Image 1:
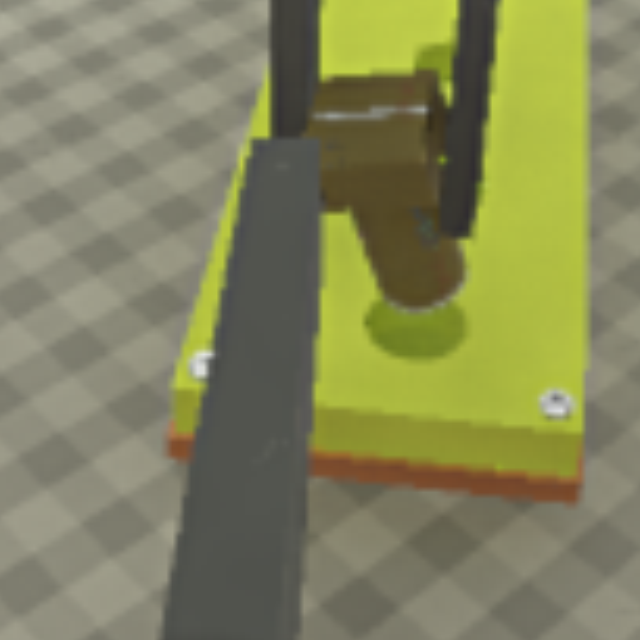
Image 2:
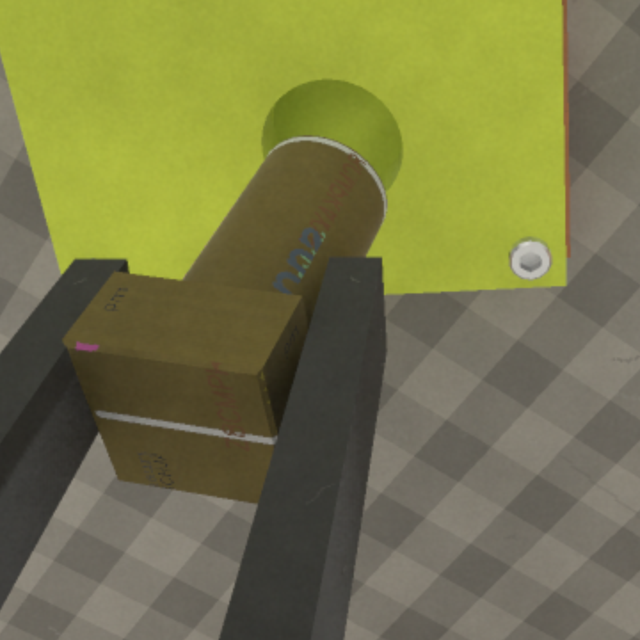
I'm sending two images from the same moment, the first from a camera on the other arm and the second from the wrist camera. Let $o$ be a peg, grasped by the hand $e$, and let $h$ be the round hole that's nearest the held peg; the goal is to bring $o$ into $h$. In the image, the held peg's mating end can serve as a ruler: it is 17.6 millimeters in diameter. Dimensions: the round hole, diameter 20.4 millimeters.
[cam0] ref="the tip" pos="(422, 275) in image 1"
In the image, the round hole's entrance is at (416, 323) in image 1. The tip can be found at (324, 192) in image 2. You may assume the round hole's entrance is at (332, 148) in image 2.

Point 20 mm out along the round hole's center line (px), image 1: (422, 247)
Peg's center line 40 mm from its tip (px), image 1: (373, 134)
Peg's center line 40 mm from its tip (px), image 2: (199, 402)
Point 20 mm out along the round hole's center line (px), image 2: (315, 204)
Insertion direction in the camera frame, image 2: [-0.01, -0.50, 0.87]
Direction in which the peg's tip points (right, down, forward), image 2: [0.23, -0.65, 0.72]
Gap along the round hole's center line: 1.39 cm
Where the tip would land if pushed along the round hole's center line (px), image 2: (335, 153)
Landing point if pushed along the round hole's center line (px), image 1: (418, 327)
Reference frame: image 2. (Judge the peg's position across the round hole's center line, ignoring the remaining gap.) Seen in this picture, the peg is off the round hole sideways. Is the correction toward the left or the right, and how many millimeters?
Toward the left, 0.7 mm
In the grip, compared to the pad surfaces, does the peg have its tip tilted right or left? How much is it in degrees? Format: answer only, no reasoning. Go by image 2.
Right, 14°
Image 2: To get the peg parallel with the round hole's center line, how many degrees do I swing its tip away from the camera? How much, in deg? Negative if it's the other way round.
16
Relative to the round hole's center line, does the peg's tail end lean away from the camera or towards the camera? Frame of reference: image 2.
Away
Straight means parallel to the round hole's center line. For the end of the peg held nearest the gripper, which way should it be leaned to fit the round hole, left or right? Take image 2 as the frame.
right
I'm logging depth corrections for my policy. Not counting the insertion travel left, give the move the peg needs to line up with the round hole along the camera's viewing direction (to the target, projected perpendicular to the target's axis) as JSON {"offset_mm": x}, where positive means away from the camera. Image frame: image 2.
{"offset_mm": -0.7}
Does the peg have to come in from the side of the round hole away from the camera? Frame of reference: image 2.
Yes
